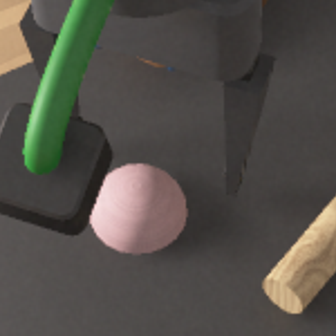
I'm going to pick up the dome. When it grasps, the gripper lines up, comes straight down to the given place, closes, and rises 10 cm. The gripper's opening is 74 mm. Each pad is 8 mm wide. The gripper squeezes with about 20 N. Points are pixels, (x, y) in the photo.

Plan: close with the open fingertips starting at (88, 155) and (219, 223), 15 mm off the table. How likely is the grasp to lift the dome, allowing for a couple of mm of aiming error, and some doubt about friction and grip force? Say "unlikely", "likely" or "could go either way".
unlikely
